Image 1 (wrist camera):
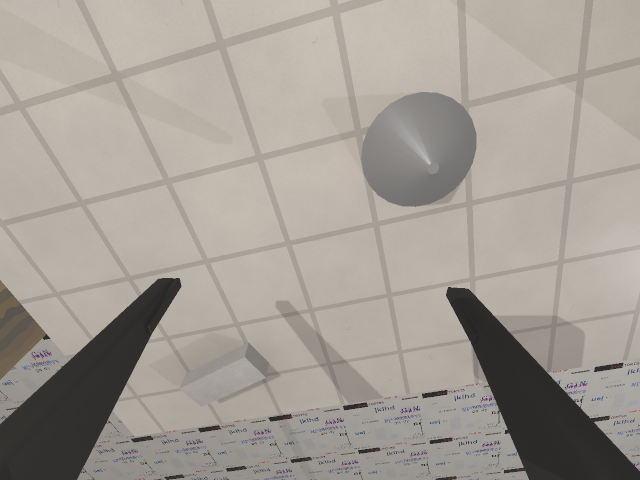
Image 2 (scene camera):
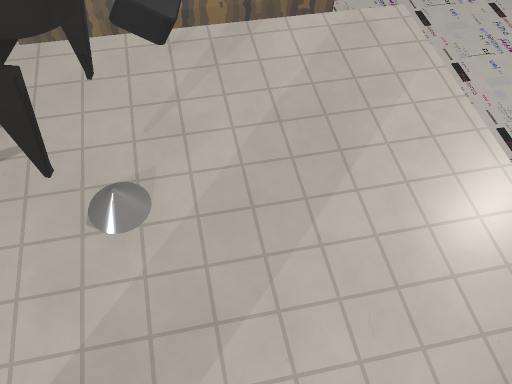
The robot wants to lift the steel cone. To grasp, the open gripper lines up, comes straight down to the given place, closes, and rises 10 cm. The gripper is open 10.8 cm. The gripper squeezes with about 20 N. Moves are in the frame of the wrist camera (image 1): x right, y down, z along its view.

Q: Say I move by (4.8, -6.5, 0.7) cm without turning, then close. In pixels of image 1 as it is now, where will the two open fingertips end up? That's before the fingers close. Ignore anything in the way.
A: (301, 126) and (552, 136)

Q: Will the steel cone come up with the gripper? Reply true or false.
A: false

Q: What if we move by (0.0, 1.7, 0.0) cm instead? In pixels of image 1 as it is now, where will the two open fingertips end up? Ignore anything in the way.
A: (181, 323) and (446, 331)

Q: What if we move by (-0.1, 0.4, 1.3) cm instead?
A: (190, 286) and (432, 294)

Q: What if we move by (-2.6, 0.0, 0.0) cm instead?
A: (116, 282) and (382, 290)

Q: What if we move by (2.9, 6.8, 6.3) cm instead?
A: (274, 382) and (455, 388)

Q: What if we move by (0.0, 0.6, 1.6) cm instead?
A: (195, 290) and (433, 298)

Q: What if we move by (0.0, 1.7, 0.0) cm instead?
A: (181, 323) and (446, 331)

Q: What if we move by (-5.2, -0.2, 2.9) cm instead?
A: (99, 270) and (319, 277)

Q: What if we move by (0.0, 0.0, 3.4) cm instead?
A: (209, 273) and (420, 280)
